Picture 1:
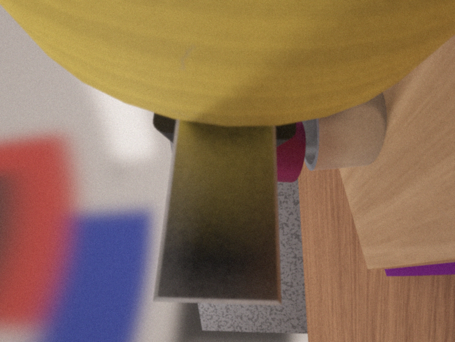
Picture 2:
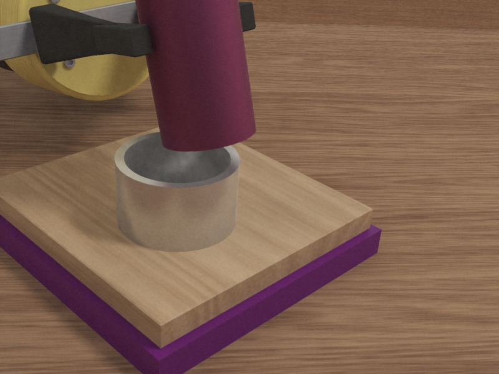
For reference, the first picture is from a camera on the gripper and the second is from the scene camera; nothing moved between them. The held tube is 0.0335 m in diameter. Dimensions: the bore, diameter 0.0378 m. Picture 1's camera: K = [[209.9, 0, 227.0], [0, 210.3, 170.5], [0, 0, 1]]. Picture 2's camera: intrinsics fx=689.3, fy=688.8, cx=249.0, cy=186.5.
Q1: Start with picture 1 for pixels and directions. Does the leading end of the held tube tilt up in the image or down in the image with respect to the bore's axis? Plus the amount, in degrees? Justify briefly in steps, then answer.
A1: Leading end at (292, 151)
10 mm back along its center line: (274, 149)
If it were straight, that would be at (273, 153)
The difference has a component of 3.2 px up in the image
At about 1.89 px/mm, that's 3.2 / 1.89 = 1.7 mm
Its tail end leans asin(1.7 / 10) = 10° that way, so its leading end points down in the image
=> 10° down
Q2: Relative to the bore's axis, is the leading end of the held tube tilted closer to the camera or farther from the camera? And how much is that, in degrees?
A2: 11° farther
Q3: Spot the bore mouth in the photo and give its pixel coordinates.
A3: (307, 128)
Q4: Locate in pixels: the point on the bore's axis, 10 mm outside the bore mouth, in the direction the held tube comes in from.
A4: (287, 130)
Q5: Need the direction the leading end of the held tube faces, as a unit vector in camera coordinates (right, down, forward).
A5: [1.00, 0.05, 0.04]
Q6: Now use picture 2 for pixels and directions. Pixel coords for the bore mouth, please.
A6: (177, 157)
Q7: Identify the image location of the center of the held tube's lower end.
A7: (209, 135)
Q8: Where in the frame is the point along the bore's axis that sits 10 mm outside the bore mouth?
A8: (178, 131)
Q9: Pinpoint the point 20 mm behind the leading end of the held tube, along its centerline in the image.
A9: (200, 80)
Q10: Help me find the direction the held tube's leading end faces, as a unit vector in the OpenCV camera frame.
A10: [0.14, 0.93, 0.35]
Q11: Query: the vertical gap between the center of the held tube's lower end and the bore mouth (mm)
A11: 8.0
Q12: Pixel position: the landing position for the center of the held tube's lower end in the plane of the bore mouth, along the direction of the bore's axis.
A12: (208, 156)
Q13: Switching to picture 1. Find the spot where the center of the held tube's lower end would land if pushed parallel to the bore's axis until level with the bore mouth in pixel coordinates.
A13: (308, 149)
